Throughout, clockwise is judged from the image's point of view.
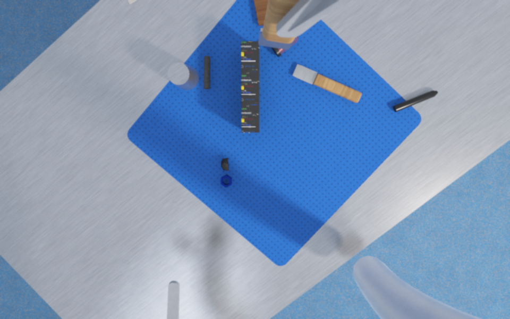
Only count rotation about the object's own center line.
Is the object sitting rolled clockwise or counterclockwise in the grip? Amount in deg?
10.0 degrees clockwise

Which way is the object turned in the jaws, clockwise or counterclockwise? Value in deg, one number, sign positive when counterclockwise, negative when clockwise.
-10.0
